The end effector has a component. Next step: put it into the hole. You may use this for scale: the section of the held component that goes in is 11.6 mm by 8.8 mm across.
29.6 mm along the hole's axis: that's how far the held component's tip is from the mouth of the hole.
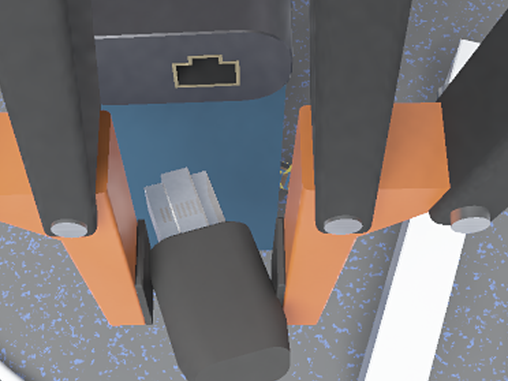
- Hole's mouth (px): (206,74)
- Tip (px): (176,190)
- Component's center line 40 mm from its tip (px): (242,373)
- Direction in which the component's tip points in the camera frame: [-0.25, -0.79, 0.56]
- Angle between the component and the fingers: 76.9 degrees
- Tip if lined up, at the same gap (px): (205,206)
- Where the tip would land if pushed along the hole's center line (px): (178,55)
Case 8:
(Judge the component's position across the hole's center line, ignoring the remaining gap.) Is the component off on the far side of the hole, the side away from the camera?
No
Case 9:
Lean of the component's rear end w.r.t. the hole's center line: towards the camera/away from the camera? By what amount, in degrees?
Towards, 14.6 degrees
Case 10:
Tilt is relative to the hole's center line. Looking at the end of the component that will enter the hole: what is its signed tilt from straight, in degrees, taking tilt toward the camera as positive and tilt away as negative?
-14.6°
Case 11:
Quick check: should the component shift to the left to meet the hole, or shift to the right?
It should shift to the right.
